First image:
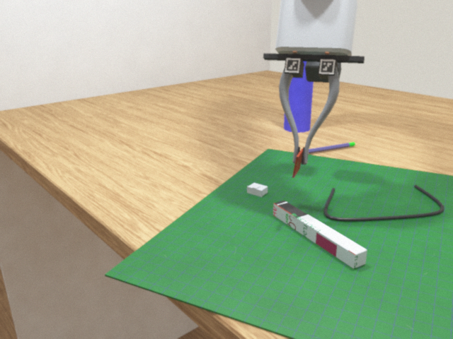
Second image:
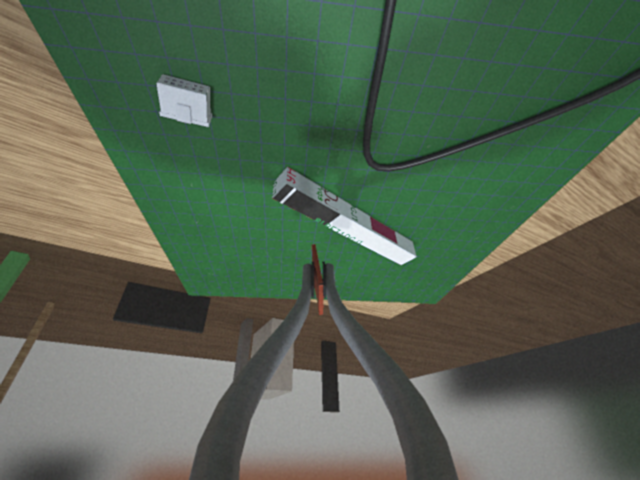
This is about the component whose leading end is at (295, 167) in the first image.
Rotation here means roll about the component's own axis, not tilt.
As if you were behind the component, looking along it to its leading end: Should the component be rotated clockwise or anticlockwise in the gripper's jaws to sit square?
Clockwise
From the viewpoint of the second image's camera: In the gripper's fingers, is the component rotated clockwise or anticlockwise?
Anticlockwise
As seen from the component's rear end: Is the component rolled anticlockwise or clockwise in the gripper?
Anticlockwise
